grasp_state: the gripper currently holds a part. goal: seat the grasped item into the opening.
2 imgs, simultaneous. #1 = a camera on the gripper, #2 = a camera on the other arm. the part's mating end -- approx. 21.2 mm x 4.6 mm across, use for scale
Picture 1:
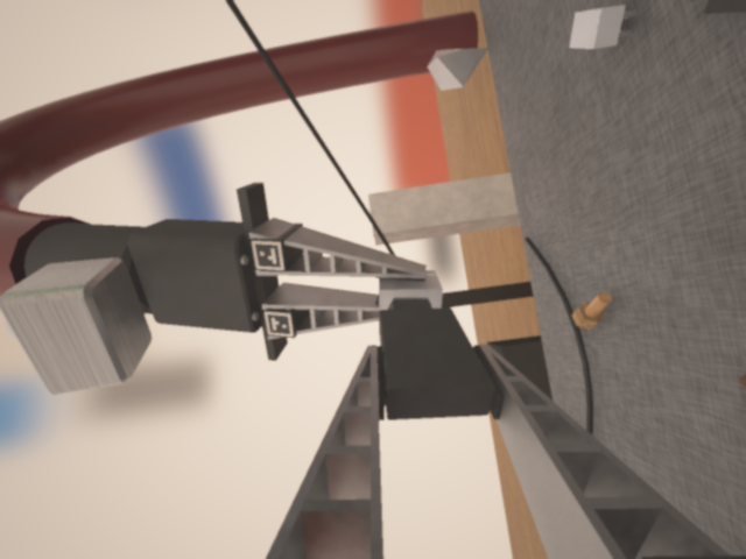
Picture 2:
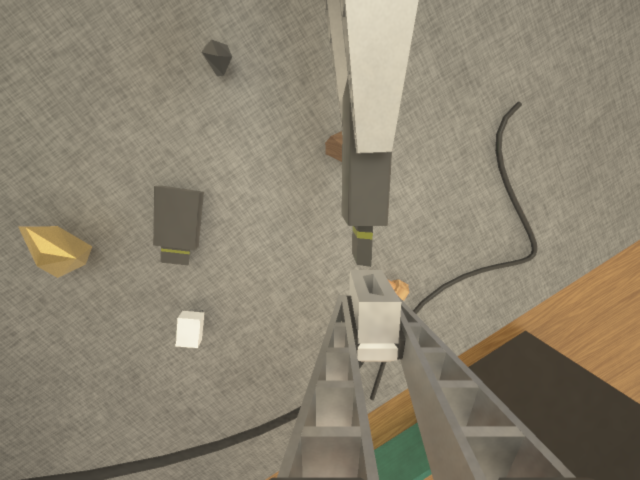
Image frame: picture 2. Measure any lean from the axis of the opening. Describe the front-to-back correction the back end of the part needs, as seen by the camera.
Leaning toward the camera
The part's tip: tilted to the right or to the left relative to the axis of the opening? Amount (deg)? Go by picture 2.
0 degrees
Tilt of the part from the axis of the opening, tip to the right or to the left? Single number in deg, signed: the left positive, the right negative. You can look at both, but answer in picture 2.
0
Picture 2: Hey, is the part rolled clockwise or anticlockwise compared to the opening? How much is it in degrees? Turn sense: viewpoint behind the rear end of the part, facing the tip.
0 degrees
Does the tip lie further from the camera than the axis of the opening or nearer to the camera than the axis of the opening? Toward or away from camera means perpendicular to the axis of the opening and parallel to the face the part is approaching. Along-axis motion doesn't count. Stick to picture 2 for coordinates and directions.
nearer
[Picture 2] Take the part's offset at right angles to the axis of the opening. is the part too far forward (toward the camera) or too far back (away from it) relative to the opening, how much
too far forward, 2.5 mm
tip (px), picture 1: [409, 303]
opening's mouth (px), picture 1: [410, 301]
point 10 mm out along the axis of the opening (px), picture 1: [412, 312]
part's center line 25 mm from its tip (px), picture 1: [419, 336]
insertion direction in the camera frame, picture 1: [-0.01, -0.44, 0.90]
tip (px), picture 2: [360, 258]
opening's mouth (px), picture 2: [372, 283]
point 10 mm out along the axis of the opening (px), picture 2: [373, 258]
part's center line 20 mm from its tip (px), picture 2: [361, 204]
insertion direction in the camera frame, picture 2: [0.00, 0.97, 0.24]
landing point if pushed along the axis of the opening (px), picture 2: [359, 285]
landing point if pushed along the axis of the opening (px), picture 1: [407, 292]
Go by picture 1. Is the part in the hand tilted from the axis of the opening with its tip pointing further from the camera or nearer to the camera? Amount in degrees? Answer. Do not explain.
1 degree nearer
